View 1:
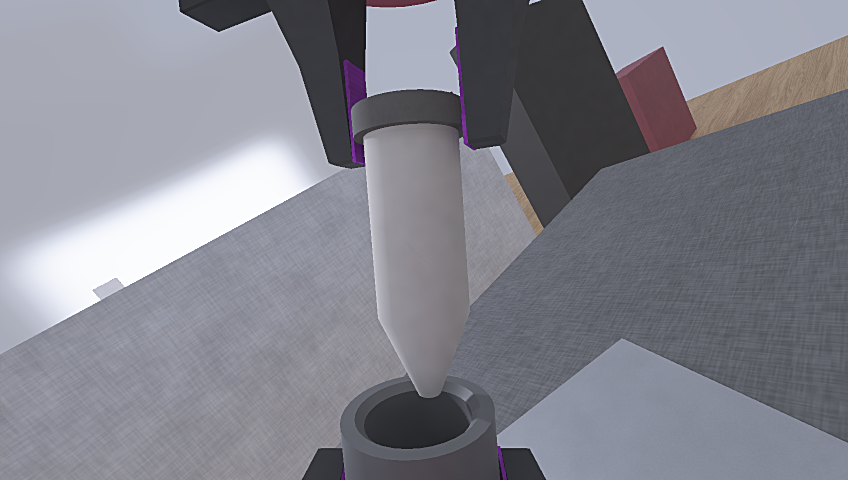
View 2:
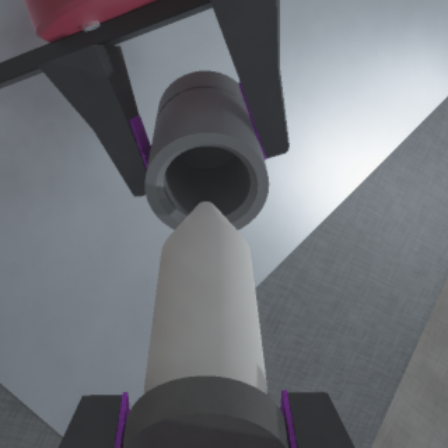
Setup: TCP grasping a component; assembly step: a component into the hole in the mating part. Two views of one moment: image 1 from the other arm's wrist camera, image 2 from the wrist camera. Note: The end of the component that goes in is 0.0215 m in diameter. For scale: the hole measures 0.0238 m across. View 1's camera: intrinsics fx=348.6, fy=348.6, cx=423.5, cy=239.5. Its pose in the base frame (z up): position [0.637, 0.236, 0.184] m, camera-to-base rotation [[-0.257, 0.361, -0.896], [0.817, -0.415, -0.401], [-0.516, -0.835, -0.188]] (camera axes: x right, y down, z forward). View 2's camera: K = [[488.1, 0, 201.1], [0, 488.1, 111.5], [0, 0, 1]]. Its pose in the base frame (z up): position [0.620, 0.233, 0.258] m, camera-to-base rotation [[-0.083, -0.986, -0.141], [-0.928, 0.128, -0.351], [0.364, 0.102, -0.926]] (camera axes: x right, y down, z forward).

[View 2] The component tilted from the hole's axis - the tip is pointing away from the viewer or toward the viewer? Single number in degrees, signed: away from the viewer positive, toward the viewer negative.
0
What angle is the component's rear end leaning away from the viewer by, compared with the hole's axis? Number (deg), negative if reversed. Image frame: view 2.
0
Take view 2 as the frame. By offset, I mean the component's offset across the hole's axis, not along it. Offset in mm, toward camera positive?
-7 mm
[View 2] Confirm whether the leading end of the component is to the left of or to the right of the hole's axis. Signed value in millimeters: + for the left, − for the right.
0
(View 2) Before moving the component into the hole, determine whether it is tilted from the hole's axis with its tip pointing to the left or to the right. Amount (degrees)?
Right, 1°
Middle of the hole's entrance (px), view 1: [417, 408]
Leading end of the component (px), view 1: [429, 392]
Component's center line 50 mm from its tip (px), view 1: [414, 181]
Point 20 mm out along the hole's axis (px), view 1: [409, 319]
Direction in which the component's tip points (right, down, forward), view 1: [0.07, 1.00, 0.07]
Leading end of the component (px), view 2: [205, 209]
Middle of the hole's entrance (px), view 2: [207, 187]
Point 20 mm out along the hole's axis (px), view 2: [208, 236]
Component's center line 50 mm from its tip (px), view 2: [205, 374]
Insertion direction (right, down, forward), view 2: [-0.01, -0.42, 0.91]
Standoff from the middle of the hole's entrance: 0 mm
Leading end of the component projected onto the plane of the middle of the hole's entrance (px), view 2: [205, 209]
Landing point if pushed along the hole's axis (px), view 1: [429, 392]
